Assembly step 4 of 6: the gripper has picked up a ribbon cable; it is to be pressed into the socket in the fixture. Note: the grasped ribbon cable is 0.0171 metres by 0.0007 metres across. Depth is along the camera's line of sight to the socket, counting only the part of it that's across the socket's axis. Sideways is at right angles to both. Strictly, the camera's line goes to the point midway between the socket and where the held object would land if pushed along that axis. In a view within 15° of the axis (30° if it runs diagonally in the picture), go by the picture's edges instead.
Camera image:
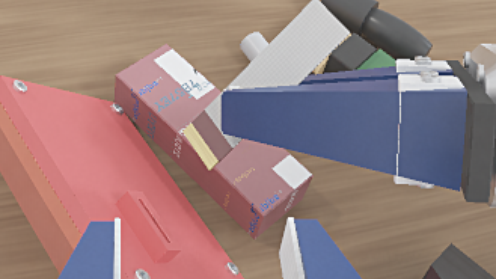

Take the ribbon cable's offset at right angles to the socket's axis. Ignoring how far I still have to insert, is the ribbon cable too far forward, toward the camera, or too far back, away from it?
It's too far back.
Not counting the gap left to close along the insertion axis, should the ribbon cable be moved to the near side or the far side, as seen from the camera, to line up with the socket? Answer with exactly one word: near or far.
near
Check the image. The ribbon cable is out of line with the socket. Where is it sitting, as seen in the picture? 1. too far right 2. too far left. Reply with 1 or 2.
2
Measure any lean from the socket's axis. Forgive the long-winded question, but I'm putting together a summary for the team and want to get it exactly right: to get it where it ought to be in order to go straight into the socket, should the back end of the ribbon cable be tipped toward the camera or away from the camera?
Toward
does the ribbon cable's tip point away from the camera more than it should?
no
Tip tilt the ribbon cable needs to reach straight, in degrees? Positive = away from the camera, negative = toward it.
+3°
